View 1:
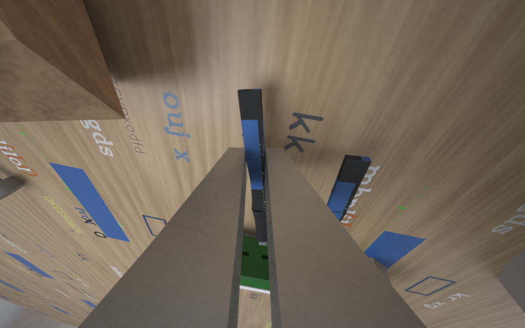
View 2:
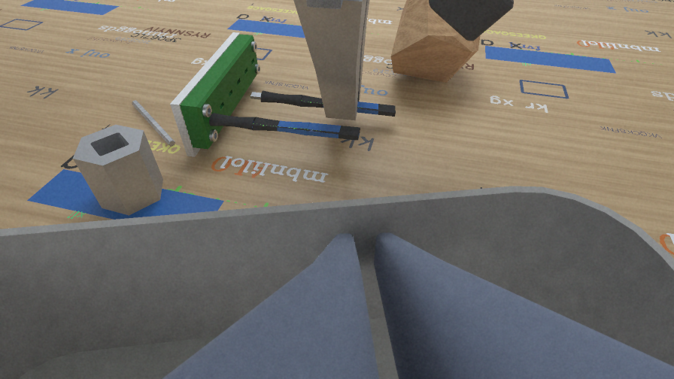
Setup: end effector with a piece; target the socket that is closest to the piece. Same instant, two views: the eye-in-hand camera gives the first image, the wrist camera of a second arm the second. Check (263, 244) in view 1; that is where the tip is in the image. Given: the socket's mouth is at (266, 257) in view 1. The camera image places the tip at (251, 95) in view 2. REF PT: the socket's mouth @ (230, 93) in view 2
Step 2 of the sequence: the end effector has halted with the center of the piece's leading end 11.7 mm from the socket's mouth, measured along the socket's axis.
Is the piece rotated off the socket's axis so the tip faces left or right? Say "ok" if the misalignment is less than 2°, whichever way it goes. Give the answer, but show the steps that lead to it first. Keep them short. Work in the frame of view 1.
Tip at (263, 244)
50 mm back along its center line: (257, 177)
If it were straight, that would be at (266, 183)
The difference has a component of 10.3 px left
At about 2.24 px/mm, that's 10.3 / 2.24 = 4.6 mm
Its rear end leans asin(4.6 / 50) = 5° that way, so its tip points right
Answer: Right
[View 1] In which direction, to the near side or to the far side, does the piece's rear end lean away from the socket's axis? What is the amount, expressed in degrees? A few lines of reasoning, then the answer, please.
Tip at (263, 244)
50 mm back along its center line: (257, 177)
If it were straight, that would be at (266, 183)
The difference has a component of 6.9 px to the far side
At about 1.53 px/mm, that's 6.9 / 1.53 = 4.5 mm
Its rear end leans asin(4.5 / 50) = 5° that way, so its tip points to the near side
Answer: Far side, 5°
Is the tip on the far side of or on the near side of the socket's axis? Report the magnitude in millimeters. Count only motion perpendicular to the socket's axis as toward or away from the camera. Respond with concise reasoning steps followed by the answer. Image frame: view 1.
View 1: tip at (263, 244), socket at (266, 257)
View 2: tip at (251, 95), socket at (230, 93)
Let g be the gap along the axis, d the offset away from view 1's camera, and s the offset to the right in view 1
s ≈ -2.5 mm
In view 1 it looks 6.7 mm out along the axis: 0.43 g + 0.9 d + 0.02 s = 6.7
In view 2 it looks 12.1 mm out along the axis: 0.92 g + 0.22 d - 0.31 s = 12.1
Solving: g = 11.9 mm, d = 1.8 mm
Answer: Far side, 1.8 mm
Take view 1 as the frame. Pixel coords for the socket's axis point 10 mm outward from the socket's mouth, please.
(267, 249)
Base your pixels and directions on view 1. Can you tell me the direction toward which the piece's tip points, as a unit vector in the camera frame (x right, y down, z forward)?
[0.06, 0.85, 0.52]
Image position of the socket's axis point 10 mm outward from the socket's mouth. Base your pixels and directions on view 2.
(246, 94)
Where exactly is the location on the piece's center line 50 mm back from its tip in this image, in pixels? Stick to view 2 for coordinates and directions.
(333, 104)
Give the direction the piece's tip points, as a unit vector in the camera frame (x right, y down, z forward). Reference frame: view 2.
[-0.99, -0.11, -0.02]
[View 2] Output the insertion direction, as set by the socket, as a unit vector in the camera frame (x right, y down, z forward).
[-0.99, -0.11, 0.11]
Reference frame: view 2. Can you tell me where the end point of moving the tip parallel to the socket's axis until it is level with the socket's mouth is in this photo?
(232, 93)
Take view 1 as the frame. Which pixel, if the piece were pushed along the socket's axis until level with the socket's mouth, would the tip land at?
(262, 253)
